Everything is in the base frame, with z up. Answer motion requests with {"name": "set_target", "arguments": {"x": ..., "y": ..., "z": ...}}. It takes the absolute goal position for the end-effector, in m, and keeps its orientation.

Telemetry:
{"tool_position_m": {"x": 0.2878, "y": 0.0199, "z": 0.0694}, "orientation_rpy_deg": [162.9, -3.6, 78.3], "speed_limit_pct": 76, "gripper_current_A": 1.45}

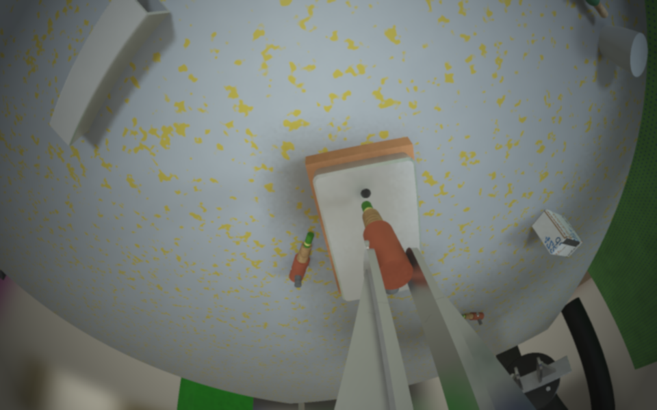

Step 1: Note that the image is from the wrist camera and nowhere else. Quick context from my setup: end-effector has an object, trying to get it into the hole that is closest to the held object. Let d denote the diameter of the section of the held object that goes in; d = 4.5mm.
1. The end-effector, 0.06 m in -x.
{"name": "set_target", "arguments": {"x": 0.2278, "y": 0.0199, "z": 0.0694}}
